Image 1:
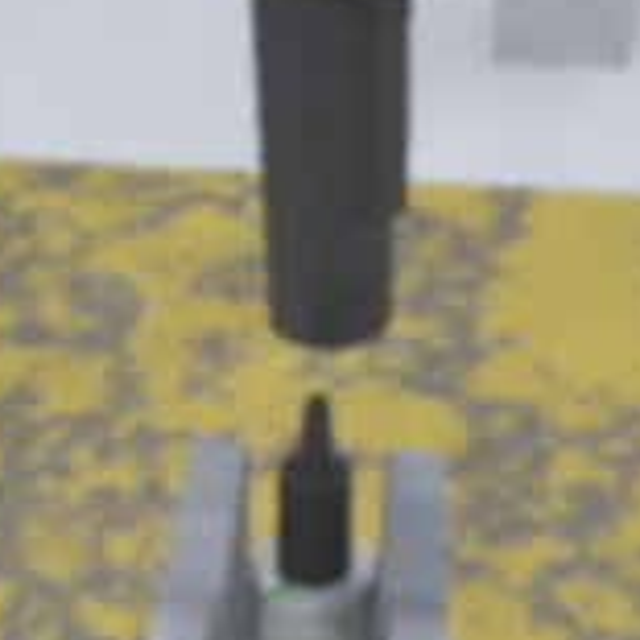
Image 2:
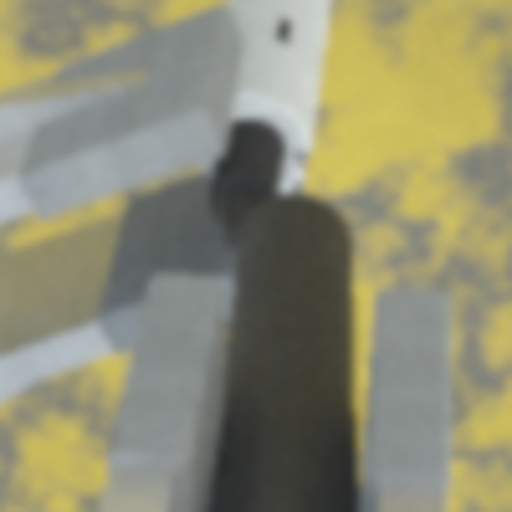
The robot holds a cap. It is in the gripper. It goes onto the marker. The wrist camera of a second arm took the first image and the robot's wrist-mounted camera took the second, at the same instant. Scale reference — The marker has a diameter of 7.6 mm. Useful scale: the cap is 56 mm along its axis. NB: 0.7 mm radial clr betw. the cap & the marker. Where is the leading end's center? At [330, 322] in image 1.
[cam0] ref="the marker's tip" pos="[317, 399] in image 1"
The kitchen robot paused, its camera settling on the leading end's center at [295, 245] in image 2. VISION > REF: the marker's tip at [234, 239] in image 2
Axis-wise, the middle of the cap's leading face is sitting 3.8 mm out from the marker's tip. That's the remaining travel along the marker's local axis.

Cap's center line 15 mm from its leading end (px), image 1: [326, 151]
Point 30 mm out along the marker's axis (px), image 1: [327, 43]
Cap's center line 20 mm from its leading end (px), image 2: [290, 348]
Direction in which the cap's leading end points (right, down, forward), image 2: [0.04, -0.58, 0.82]
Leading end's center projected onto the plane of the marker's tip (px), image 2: [298, 225]
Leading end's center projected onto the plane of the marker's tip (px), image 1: [329, 359]

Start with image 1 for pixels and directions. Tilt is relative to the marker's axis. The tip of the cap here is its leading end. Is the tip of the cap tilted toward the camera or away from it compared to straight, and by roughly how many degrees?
Toward the camera, 4°

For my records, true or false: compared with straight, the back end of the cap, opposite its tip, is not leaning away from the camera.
False

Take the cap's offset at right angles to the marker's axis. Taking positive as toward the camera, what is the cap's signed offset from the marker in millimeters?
-6.4 mm

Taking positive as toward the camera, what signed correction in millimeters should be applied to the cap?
+6.4 mm

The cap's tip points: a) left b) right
b

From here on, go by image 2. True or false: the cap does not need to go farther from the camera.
False

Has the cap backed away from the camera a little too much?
No
